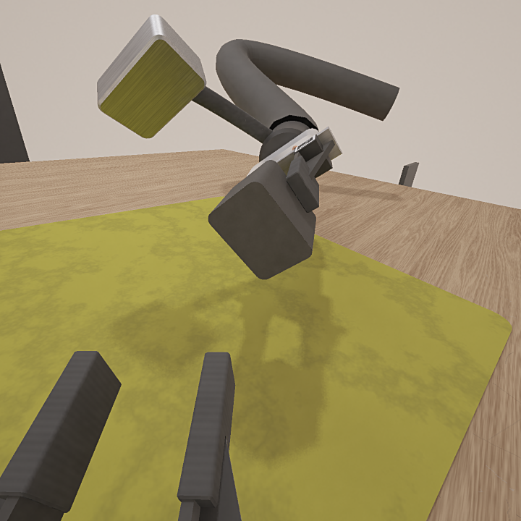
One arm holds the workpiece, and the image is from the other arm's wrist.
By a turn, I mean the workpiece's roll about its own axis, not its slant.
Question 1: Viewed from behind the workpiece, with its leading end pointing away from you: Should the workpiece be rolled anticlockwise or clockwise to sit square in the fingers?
anticlockwise
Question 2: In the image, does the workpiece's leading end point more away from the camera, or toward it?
toward
